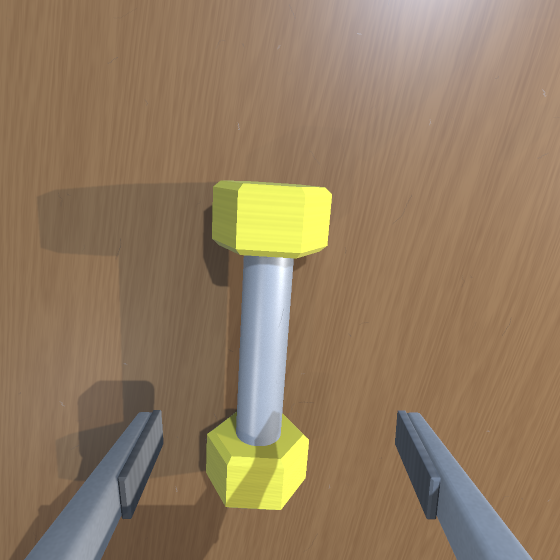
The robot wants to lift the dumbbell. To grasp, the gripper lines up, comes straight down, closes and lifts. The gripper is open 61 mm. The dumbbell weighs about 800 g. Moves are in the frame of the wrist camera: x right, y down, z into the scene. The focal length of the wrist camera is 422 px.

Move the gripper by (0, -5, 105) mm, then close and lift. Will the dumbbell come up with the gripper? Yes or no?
Yes

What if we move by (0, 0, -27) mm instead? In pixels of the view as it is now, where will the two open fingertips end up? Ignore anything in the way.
(125, 473) and (432, 473)

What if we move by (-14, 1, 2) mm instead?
(110, 426) and (339, 426)

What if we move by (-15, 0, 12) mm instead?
(121, 411) and (331, 412)

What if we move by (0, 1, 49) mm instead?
(198, 385) and (360, 385)

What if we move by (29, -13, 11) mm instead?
(275, 366) and (486, 366)

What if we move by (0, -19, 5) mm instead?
(168, 351) and (390, 352)
